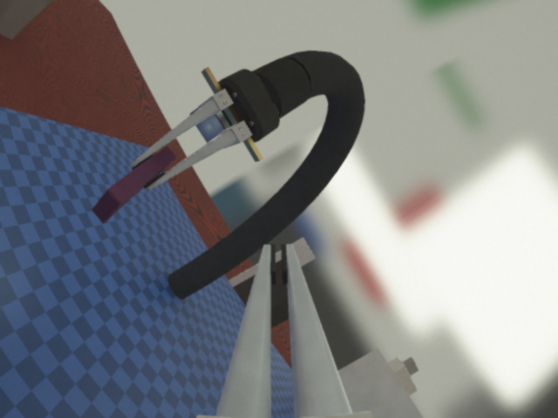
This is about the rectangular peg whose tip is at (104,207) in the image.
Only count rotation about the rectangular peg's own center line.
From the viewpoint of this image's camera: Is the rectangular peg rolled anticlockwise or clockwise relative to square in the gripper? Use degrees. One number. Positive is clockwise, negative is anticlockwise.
-9.4
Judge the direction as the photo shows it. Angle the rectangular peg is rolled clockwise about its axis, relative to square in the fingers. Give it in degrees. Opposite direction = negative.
-9.4
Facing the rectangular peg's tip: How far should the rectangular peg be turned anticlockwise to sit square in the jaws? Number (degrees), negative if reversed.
-9.4
